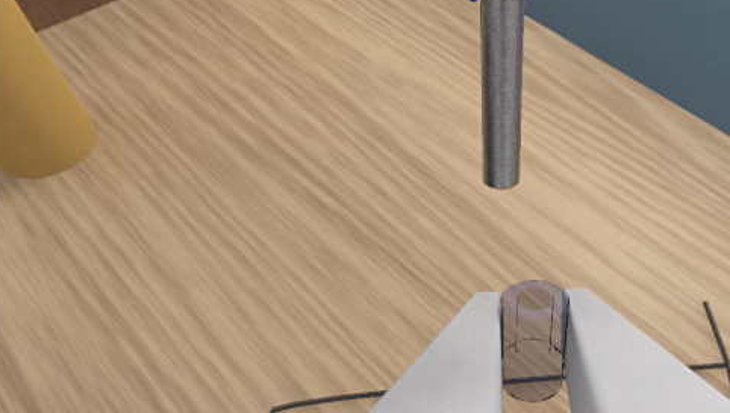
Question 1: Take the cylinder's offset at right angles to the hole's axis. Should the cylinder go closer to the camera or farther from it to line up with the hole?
Farther
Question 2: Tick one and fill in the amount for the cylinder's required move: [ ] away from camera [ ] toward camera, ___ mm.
Away from camera, 3.5 mm
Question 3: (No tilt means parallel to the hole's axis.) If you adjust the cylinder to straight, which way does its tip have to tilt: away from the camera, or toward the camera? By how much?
Away from the camera, 2 degrees
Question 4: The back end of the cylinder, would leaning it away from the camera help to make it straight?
No
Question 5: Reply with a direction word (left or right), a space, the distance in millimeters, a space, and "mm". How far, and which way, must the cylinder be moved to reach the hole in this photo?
right 6.4 mm
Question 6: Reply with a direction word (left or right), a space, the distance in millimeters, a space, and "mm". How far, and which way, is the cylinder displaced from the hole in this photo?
left 6.4 mm
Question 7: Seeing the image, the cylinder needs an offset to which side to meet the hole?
The right
